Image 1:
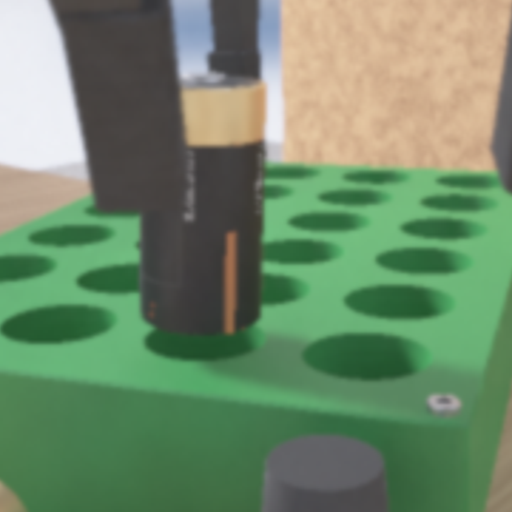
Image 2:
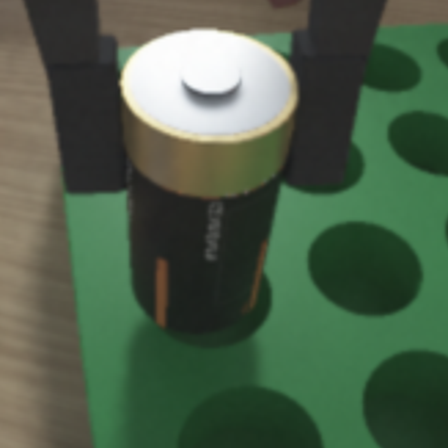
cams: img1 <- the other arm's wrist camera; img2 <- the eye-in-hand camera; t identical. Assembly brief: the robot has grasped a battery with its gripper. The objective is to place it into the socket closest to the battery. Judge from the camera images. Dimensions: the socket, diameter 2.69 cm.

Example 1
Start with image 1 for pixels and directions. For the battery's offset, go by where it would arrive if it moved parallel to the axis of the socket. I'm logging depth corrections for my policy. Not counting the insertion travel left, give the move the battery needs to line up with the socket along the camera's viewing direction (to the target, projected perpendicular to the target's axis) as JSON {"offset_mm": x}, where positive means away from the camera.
{"offset_mm": 3.3}
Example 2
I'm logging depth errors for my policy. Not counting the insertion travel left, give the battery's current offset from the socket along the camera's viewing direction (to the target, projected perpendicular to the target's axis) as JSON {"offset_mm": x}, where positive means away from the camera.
{"offset_mm": -3.3}
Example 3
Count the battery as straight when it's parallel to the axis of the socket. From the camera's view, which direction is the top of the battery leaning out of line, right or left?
Right
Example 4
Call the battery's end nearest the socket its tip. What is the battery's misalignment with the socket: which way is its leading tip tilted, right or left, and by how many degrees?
Left, 2 degrees
